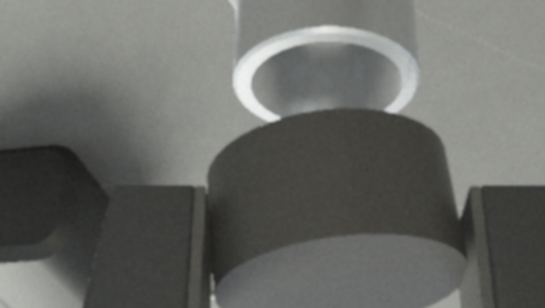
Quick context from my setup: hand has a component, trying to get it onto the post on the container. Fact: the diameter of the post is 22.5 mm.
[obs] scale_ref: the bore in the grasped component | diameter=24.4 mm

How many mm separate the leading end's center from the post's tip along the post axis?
11 mm

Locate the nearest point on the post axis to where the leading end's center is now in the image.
[328, 167]

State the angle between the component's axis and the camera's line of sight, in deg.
63°

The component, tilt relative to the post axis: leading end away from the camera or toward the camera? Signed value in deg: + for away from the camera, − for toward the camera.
-1

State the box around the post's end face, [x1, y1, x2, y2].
[237, 33, 416, 131]

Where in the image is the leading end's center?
[326, 169]

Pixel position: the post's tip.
[326, 86]

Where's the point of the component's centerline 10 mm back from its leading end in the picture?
[336, 249]

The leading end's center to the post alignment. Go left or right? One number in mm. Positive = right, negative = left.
0

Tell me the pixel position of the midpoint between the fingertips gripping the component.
[335, 212]

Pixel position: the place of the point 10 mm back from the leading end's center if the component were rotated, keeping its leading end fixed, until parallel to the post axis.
[327, 249]

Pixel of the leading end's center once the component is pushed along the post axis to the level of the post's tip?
[324, 88]

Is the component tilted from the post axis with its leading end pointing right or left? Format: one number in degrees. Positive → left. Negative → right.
6

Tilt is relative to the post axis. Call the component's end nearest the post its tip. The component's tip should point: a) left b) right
b

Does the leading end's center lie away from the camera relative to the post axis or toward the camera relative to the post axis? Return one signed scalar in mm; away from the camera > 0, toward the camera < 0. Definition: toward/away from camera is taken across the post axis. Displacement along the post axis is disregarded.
1

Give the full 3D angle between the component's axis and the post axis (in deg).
6°
